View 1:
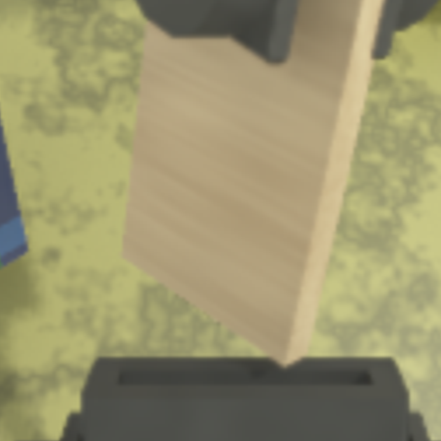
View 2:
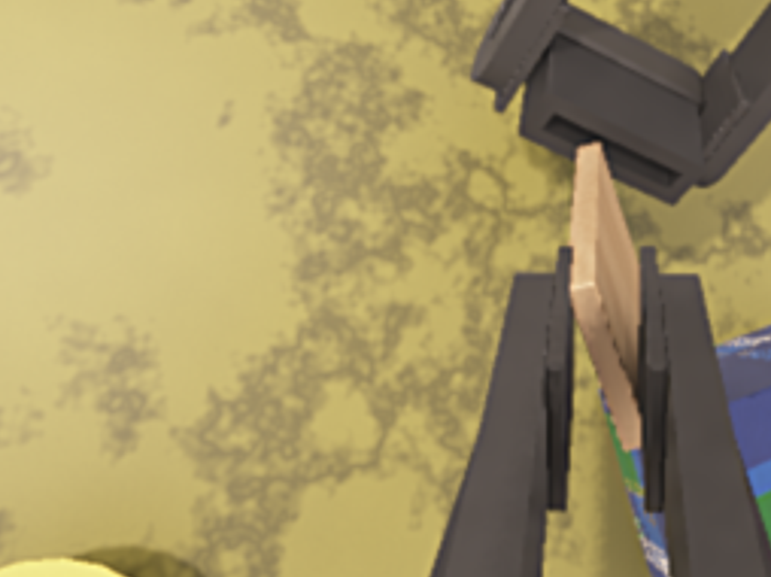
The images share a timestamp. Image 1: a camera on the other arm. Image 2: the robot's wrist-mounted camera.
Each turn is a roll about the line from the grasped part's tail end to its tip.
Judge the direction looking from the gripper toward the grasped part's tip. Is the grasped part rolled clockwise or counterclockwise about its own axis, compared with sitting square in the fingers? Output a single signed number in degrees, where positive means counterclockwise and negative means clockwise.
+17
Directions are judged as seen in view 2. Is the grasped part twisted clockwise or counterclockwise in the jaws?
counterclockwise
